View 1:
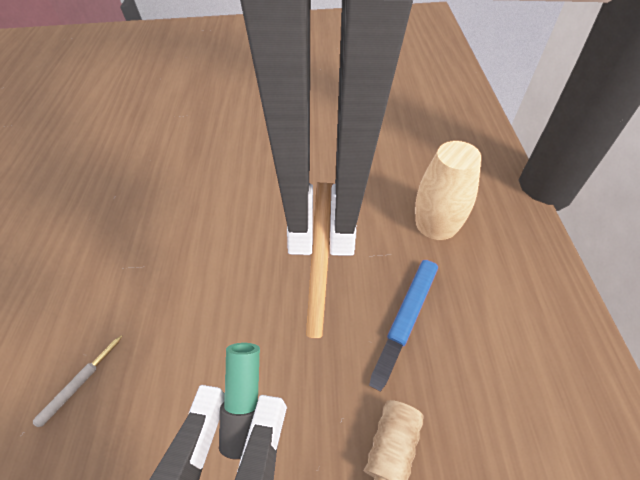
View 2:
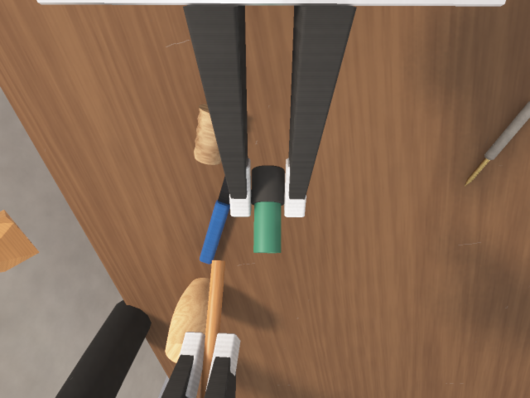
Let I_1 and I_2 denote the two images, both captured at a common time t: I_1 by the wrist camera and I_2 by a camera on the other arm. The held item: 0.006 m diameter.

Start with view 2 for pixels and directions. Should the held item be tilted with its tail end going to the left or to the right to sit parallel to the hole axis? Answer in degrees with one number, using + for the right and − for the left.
2
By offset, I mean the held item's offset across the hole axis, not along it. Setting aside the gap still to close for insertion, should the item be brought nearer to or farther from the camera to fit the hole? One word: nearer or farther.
nearer
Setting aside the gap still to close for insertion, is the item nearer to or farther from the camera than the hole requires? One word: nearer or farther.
farther
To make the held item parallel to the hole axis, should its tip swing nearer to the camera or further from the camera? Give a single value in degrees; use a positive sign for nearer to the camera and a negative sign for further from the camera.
3
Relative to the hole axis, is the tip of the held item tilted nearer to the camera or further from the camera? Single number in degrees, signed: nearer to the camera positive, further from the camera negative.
-3
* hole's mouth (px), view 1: (243, 348)
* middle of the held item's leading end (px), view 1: (314, 334)
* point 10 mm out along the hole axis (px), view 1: (243, 320)
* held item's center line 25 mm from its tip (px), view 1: (319, 268)
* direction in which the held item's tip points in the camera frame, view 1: [-0.07, 0.99, 0.13]
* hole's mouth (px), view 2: (267, 252)
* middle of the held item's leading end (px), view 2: (218, 260)
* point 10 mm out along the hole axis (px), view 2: (267, 277)
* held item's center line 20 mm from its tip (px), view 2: (214, 306)
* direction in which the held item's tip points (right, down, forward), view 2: [0.05, -0.97, 0.24]
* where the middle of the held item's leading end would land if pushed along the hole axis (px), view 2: (219, 252)
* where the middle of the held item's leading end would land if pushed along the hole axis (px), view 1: (313, 344)
